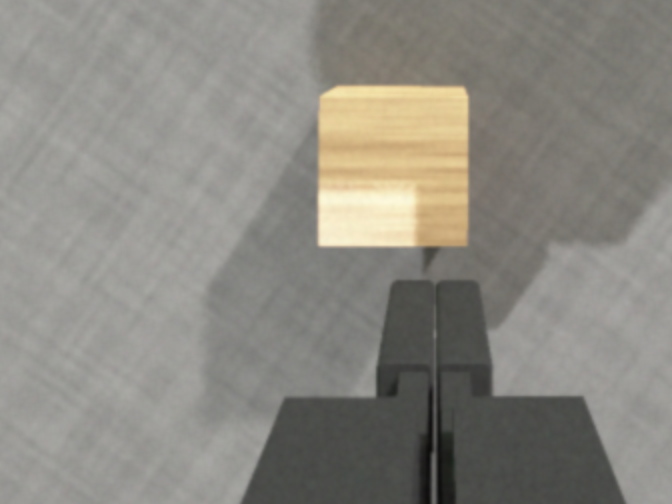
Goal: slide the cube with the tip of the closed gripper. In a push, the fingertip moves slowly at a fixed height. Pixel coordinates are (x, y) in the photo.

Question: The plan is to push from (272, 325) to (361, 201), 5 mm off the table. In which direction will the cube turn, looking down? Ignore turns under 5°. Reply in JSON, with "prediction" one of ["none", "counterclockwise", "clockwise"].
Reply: {"prediction": "clockwise"}
